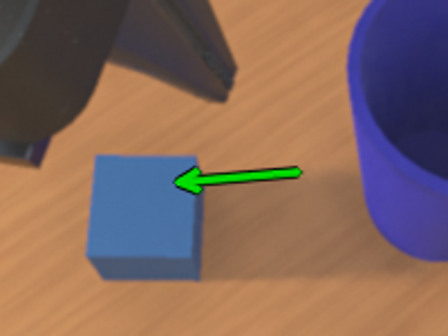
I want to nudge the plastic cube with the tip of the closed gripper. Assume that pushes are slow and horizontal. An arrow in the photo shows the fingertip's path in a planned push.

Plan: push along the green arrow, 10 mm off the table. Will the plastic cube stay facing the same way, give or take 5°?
No

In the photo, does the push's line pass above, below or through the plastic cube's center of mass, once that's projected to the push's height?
Above it

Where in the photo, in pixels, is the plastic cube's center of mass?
[148, 219]

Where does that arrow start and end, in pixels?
From [297, 172] to [179, 182]
